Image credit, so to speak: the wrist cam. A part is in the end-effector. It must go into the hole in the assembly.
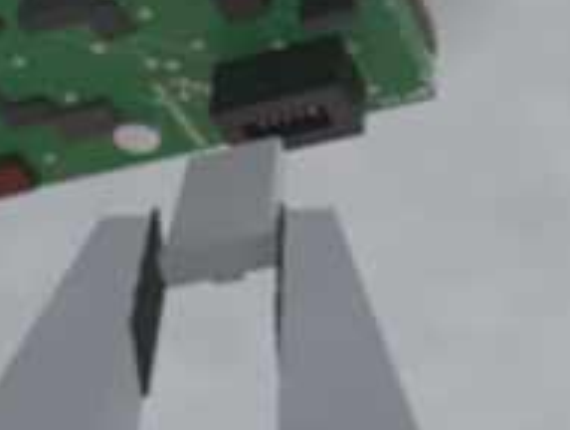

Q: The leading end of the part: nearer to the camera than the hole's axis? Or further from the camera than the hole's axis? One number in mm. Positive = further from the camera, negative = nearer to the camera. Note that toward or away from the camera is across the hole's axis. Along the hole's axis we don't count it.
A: -2.2

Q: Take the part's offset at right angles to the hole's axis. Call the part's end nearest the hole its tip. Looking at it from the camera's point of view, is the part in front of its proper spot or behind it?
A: front

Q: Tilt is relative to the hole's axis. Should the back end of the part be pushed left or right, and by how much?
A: Right, 2.2°

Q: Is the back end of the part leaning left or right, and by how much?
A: Left, 2.2°

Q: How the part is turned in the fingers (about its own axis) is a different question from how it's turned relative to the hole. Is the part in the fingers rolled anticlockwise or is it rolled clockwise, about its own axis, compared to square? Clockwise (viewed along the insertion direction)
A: Anticlockwise

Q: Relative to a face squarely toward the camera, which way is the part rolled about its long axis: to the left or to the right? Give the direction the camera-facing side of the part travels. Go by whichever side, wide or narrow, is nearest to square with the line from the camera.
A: Left

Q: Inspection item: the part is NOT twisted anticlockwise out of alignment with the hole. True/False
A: True

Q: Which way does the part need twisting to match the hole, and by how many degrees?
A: Counterclockwise, 5.7°

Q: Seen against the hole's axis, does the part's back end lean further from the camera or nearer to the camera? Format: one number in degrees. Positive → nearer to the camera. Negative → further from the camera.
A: 22.3
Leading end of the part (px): [238, 159]
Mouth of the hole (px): [287, 125]
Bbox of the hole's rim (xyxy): [238, 105, 335, 144]

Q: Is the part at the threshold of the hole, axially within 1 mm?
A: No
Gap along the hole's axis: 8.3 mm
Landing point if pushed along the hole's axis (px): [243, 113]
